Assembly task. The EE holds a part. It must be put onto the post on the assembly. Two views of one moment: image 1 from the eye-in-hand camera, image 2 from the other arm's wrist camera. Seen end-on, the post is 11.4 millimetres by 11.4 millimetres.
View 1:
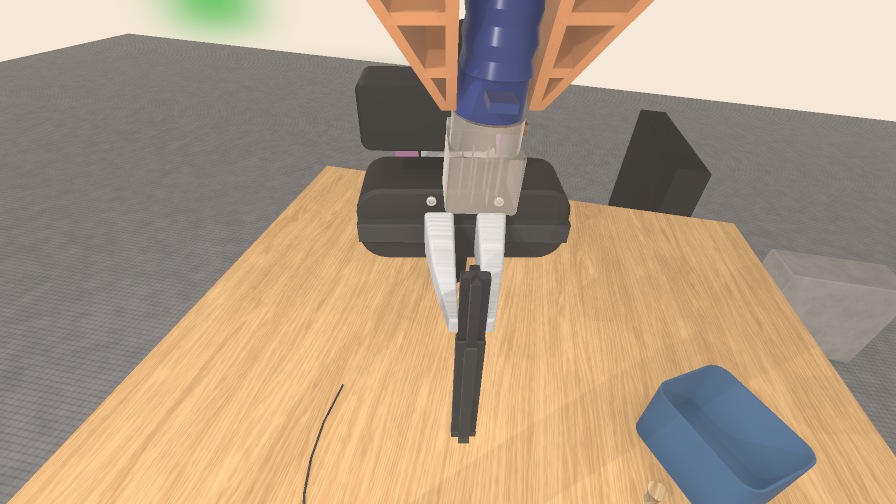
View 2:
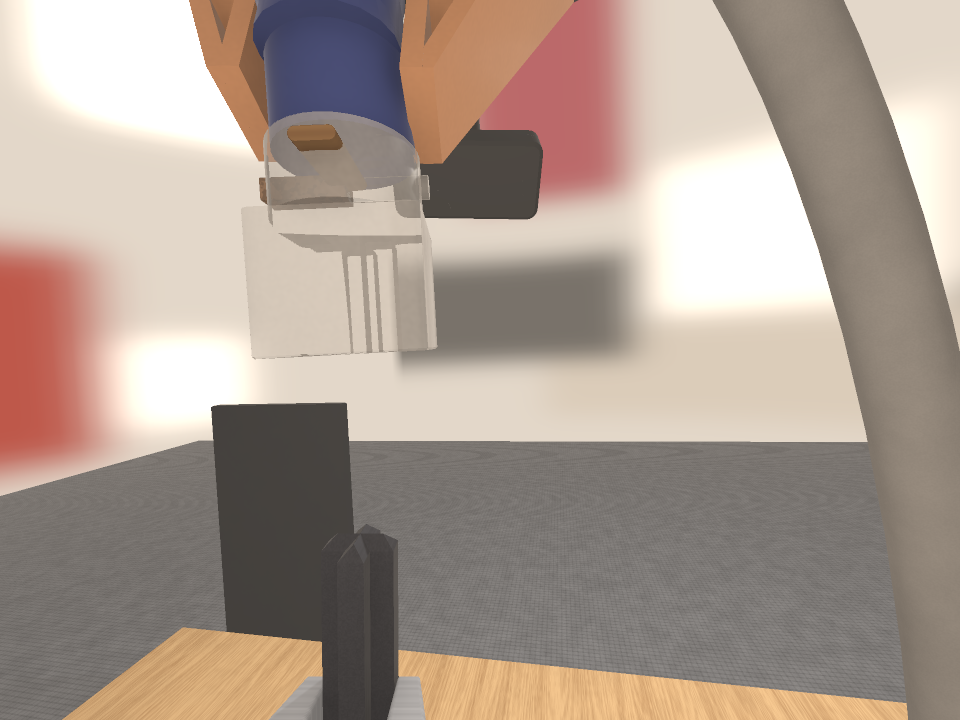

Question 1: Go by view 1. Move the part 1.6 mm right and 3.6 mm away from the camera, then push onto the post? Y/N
No. That move goes the wrong way. Swing the part's back end 3.0° left, pivoting on its leading end. Move the part 1.6 mm right and 3.6 mm towards the camera. Then guide it straight on.
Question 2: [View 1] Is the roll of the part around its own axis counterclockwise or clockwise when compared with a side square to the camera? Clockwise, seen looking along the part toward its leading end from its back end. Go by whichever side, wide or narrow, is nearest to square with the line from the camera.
Counterclockwise
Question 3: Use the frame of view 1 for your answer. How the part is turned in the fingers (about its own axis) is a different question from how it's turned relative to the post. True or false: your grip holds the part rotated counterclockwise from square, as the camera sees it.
True
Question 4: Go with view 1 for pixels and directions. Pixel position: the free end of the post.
(476, 271)
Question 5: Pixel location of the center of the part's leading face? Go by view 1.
(477, 196)
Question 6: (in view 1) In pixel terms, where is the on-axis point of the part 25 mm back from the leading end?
(487, 121)
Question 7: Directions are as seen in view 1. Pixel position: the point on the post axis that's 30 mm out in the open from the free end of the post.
(481, 200)
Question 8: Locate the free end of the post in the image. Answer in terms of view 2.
(360, 533)
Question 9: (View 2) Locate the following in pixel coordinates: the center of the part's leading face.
(359, 353)
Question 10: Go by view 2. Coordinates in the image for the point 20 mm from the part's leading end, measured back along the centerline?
(350, 218)
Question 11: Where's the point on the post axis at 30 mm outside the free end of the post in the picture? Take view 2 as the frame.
(358, 347)
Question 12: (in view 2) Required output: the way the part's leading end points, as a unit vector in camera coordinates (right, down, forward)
[0.05, 1.00, 0.04]
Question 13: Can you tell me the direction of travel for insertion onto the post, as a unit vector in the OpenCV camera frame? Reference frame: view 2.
[0.00, 1.00, 0.03]
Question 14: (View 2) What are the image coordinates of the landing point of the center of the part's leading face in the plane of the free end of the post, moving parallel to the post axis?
(361, 544)
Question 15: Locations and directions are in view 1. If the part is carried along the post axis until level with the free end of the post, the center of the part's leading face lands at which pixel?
(472, 264)
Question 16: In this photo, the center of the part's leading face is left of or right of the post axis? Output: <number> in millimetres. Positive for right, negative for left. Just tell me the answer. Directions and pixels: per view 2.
0.1
